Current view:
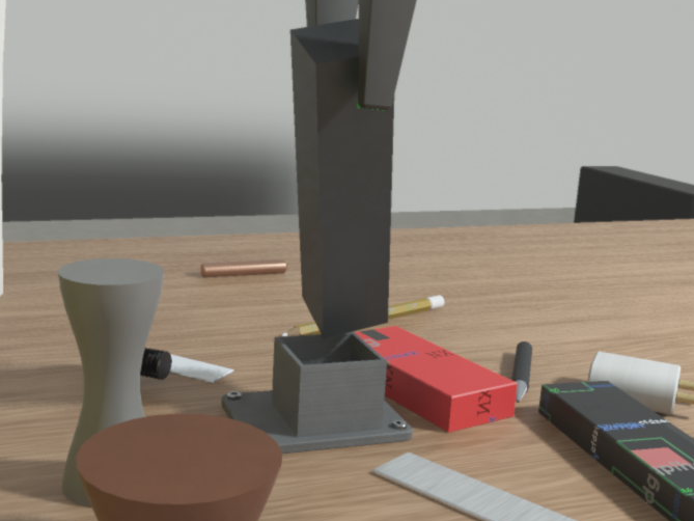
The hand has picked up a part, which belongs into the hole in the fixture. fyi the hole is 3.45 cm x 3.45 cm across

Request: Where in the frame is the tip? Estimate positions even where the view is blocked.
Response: (344, 309)
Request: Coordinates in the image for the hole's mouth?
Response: (329, 348)
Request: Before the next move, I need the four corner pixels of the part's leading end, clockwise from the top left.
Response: (302, 296), (363, 282), (388, 322), (323, 338)
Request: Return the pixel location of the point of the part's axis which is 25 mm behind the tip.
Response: (343, 266)
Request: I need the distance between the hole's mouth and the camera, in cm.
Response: 41.3 cm
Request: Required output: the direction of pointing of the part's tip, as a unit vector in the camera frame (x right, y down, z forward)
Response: [0.01, 0.78, 0.62]
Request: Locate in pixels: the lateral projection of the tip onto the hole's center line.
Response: (330, 322)
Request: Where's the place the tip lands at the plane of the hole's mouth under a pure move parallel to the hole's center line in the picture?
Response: (342, 334)
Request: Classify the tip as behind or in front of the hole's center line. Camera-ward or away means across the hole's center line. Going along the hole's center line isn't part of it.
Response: behind
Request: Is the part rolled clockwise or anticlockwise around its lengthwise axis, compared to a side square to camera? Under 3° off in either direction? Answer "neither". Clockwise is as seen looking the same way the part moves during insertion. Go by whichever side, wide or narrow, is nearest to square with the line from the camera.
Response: anticlockwise
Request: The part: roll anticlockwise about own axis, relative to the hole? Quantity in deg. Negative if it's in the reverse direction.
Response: 0
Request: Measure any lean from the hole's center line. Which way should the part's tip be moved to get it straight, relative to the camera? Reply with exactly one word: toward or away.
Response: toward
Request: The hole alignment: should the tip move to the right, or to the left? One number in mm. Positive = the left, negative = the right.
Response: 5.6
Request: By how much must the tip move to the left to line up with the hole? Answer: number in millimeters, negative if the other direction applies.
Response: 5.6
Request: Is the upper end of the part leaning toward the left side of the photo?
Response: Yes
